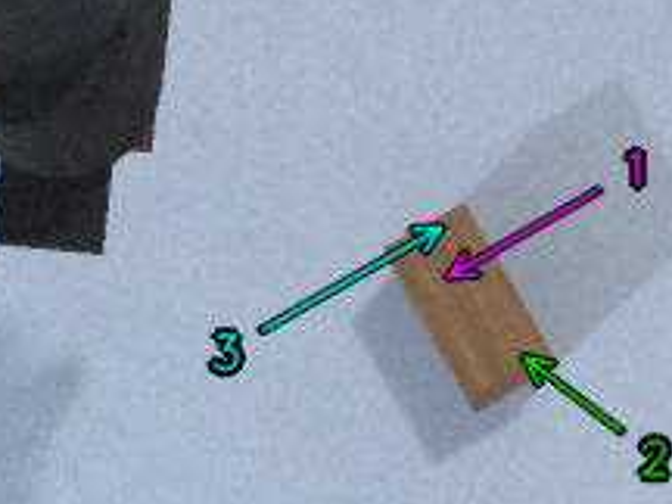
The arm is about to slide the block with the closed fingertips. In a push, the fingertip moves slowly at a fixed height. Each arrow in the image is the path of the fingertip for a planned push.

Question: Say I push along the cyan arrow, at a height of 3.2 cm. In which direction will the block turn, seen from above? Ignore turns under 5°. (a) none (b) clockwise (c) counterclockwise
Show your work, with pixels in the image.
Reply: The push goes from (262, 330) to (440, 228).
In the image, it goes mostly right.
The center of mass is at (469, 310). Projected to the push's height, it's at (467, 303).
The push's line passes above the center of mass.
Pushing right, above the center of mass, turns it clockwise.
Answer: b
